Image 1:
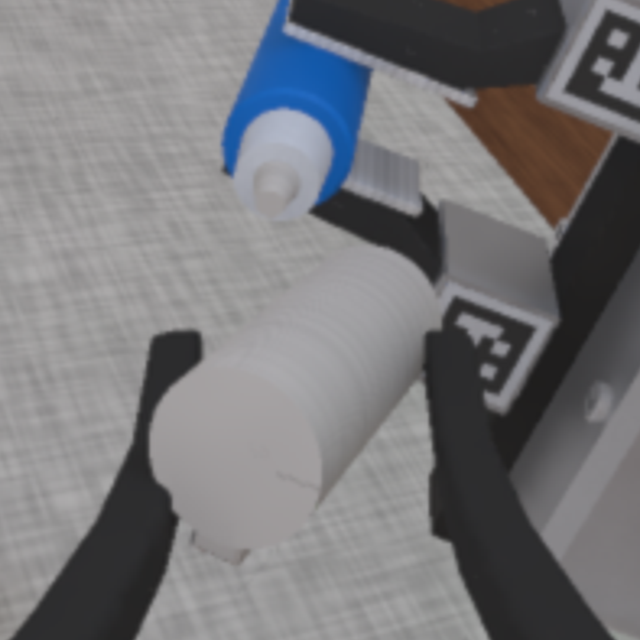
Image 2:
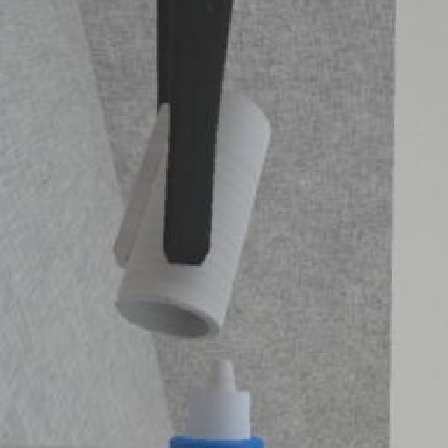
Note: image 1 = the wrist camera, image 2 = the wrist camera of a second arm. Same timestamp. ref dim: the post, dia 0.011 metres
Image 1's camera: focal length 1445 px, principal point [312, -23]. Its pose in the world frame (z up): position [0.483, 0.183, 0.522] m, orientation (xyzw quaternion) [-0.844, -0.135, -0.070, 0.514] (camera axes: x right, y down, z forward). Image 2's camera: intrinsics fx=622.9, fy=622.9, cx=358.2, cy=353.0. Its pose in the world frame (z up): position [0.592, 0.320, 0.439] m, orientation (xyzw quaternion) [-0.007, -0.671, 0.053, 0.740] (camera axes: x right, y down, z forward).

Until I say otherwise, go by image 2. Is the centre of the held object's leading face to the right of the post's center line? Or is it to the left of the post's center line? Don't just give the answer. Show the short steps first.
Leading end at [168, 320], post at [221, 361]
Gap along the axis ≈ 5.1 mm
Pushed straight on, it lands at [166, 354]
Its miss has a component of 54.8 px left
Scale that way ≈ 6.43 px/mm
Offset = 54.8 / 6.43 = 8.5 mm
Answer: Left

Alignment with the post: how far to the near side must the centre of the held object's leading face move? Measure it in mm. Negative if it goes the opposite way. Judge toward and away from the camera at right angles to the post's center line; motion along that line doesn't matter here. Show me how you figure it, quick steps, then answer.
Image 2: leading end at [168, 320], post at [221, 361]
Image 1: leading end at [372, 315], post at [269, 204]
Let g be the gap along the axis, d the offset away from image 2's camera, and s the offset to the right in image 2
s ≈ -8.5 mm
In image 2 it looks 5.8 mm out along the axis: 1.0 g - 0.05 d = 5.8
In image 1 it looks 14.2 mm across the axis (right is positive): -0.99 d - 0.17 s = 14.2
Solving: g = 5.2 mm, d = -12.9 mm
Answer: -12.9

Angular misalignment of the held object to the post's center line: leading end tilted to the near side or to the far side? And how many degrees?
Near side, 15°
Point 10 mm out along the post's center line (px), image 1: [255, 250]
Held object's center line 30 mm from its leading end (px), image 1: [268, 422]
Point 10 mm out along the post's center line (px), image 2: [224, 303]
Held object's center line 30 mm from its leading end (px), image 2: [214, 158]
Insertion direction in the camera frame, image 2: [-0.03, 1.00, -0.07]
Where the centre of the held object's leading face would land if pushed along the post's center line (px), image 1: [376, 290]
